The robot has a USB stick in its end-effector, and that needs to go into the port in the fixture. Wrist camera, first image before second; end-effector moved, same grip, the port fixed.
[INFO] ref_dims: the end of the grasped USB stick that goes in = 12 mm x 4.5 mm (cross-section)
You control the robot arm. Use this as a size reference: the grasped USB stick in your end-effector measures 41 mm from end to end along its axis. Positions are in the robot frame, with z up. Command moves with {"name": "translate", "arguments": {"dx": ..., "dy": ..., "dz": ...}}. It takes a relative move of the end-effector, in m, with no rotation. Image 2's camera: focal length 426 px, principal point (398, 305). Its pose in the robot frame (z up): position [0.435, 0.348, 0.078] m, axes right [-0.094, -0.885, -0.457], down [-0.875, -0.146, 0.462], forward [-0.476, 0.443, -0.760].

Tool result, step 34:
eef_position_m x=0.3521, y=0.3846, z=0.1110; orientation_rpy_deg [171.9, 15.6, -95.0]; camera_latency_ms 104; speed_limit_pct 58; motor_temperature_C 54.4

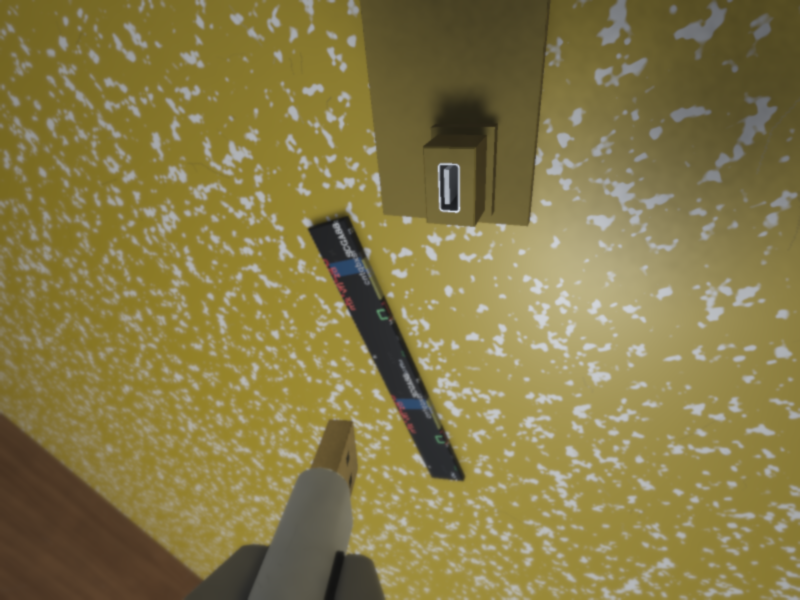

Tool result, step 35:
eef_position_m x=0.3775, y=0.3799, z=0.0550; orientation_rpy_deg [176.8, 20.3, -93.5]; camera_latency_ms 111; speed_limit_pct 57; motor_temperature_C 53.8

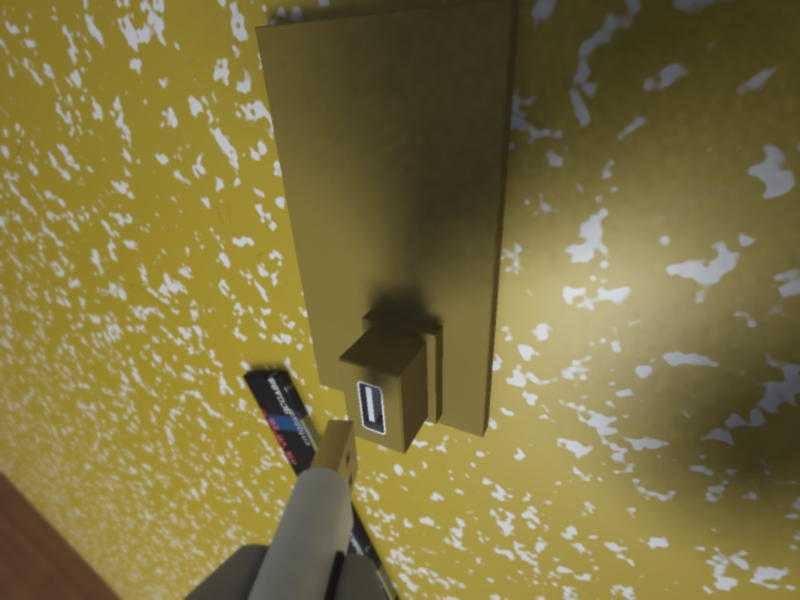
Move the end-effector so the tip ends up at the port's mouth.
{"name": "translate", "arguments": {"dx": -0.0033, "dy": 0.0023, "dz": -0.0131}}
